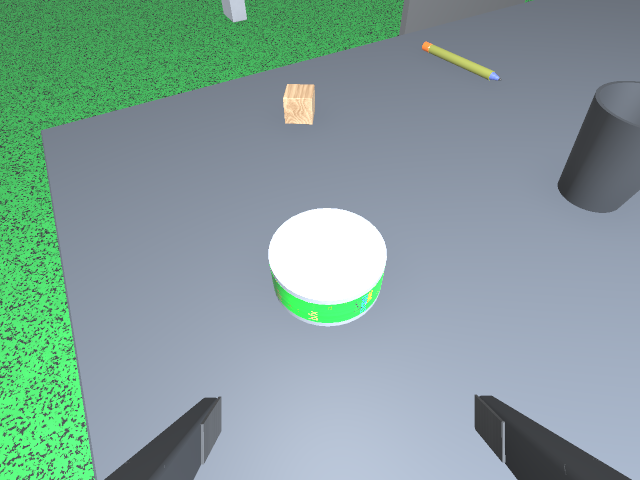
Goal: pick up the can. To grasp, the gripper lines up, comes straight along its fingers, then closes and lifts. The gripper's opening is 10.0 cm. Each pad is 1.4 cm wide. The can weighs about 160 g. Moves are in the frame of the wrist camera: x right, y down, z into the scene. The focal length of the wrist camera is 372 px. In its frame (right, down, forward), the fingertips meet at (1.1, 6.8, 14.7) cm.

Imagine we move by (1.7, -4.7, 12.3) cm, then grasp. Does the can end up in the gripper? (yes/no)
no
